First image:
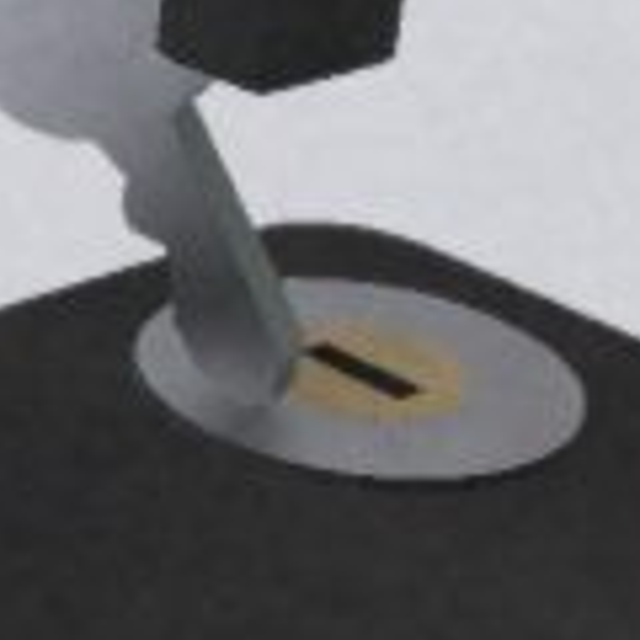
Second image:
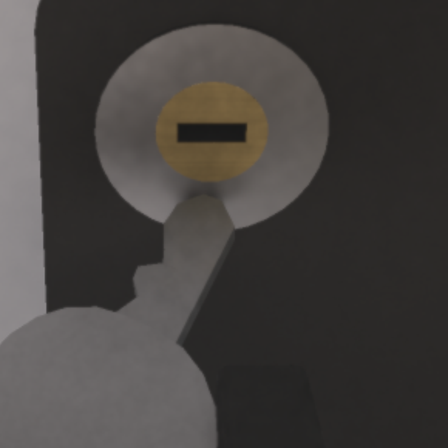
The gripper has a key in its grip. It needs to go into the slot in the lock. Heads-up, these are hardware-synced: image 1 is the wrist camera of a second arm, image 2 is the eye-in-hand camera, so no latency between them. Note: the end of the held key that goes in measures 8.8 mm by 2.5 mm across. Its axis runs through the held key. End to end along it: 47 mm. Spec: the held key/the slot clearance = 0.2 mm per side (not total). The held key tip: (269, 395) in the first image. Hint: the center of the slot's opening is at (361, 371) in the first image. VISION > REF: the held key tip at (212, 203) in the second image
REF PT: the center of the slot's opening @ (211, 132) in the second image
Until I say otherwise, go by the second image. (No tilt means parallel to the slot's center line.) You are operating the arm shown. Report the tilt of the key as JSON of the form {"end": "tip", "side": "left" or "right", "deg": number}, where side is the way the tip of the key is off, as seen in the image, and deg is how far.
{"end": "tip", "side": "right", "deg": 30.9}
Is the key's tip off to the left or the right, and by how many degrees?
The right, 30.9°
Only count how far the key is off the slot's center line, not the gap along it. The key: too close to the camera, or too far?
Too far
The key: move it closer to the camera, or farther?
Closer
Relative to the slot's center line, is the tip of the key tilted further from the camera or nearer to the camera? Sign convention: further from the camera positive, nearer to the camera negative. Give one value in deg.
-11.5
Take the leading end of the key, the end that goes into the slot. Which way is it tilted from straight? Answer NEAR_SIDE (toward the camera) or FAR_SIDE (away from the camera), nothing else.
NEAR_SIDE
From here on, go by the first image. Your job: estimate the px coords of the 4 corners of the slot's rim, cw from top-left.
(296, 352), (324, 342), (426, 390), (399, 401)
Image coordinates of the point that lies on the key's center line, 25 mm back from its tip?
(105, 53)
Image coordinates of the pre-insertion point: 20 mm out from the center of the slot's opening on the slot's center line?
(401, 96)
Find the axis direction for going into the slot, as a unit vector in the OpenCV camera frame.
[-0.13, 0.94, 0.30]
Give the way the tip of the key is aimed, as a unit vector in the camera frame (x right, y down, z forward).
[0.41, 0.90, 0.17]
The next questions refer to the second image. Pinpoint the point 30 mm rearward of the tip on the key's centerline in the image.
(97, 413)
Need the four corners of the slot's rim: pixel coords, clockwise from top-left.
(177, 122), (247, 122), (246, 142), (176, 142)
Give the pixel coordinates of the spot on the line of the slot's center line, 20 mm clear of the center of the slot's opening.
(229, 231)
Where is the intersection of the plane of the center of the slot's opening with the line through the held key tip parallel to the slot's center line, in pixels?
(212, 198)
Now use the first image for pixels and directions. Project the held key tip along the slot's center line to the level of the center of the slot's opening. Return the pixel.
(266, 411)
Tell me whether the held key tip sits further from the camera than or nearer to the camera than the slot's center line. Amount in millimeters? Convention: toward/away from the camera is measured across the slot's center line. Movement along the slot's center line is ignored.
nearer, 8.2 mm
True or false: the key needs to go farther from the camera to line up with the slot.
True
